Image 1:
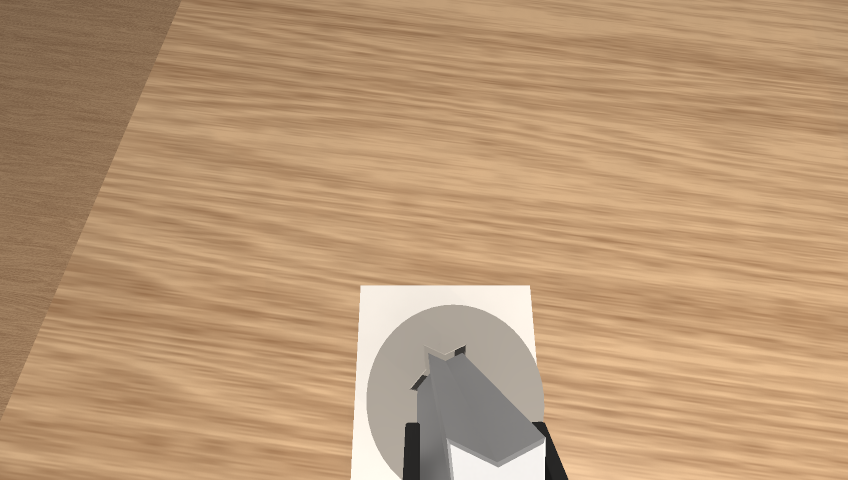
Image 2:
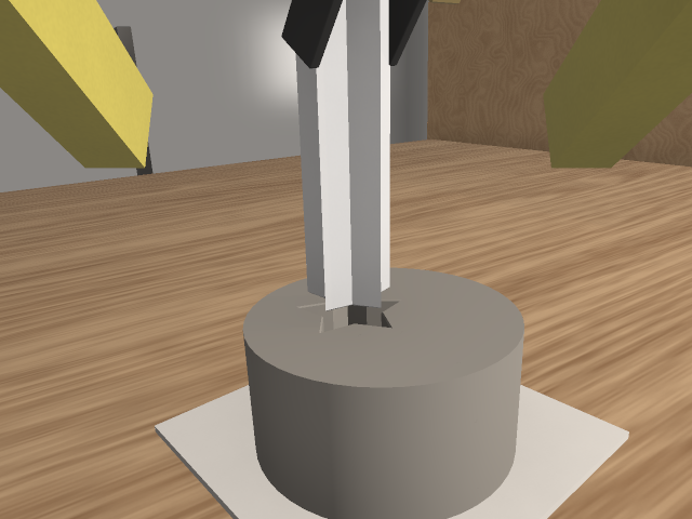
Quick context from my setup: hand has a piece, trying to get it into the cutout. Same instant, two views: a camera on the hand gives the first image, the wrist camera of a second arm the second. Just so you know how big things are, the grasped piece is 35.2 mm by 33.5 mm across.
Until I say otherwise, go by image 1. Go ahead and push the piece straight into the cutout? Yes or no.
Yes. It's lined up and straight, so push it straight in.
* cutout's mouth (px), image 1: (445, 376)
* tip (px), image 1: (445, 378)
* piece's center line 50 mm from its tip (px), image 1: (455, 403)
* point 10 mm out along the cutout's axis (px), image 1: (446, 379)
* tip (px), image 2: (350, 295)
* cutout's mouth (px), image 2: (351, 310)
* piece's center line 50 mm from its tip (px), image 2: (347, 177)
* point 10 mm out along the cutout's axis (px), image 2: (350, 288)
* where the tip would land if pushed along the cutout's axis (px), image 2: (350, 310)
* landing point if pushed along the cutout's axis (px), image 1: (444, 376)
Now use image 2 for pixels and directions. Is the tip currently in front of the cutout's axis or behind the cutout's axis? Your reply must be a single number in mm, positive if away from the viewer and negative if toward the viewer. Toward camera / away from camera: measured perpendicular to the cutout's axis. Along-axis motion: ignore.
-0.1
